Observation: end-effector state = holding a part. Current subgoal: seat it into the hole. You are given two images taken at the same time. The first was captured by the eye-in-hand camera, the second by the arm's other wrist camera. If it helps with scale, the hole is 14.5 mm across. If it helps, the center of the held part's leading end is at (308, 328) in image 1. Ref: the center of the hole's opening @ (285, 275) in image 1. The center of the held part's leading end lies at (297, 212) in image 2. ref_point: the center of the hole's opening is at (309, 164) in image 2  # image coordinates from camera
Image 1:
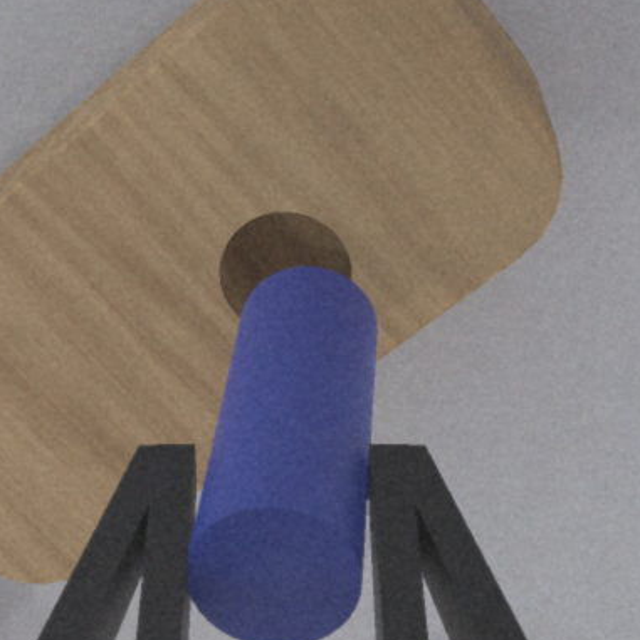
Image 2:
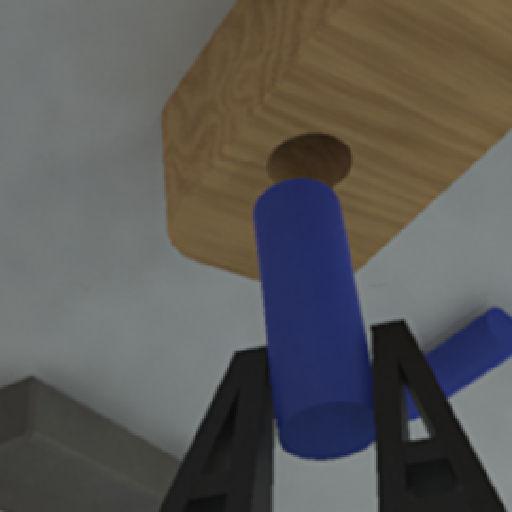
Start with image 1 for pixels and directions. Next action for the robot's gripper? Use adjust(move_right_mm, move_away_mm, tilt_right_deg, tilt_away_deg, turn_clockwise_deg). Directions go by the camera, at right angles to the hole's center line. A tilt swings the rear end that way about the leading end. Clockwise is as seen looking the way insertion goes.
adjust(-3.3, -1.2, 0, -6, 0)
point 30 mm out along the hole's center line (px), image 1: (263, 394)
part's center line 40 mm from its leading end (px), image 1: (275, 566)
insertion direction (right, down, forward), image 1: [0.07, -0.46, 0.88]
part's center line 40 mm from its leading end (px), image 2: (328, 421)
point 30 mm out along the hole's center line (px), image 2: (335, 312)
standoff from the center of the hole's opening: 10.6 mm
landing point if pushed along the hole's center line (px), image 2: (289, 163)
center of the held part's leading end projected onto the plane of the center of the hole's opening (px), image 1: (313, 290)
